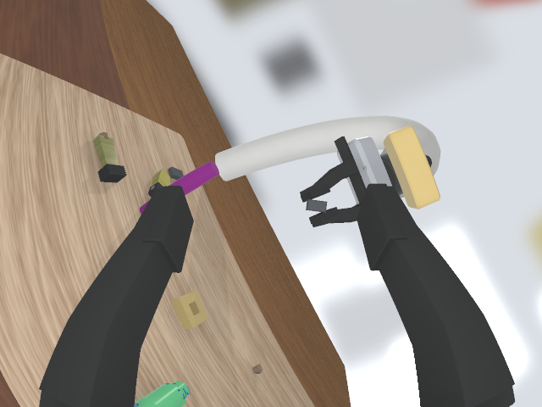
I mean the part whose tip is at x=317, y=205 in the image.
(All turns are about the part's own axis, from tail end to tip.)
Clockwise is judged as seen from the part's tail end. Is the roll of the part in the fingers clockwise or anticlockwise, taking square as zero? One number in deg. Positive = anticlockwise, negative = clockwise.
29
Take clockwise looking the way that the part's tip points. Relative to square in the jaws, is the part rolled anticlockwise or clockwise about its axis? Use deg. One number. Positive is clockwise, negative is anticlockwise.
-29
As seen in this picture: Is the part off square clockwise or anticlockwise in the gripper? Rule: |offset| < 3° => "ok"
clockwise
